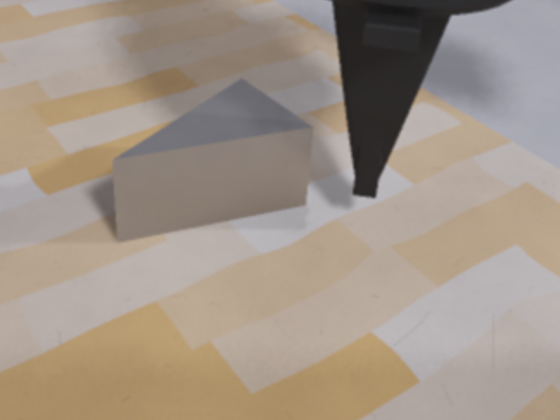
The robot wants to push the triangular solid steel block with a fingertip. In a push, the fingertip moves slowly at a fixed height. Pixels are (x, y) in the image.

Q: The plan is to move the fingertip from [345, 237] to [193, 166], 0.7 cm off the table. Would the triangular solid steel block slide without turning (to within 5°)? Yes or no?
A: No
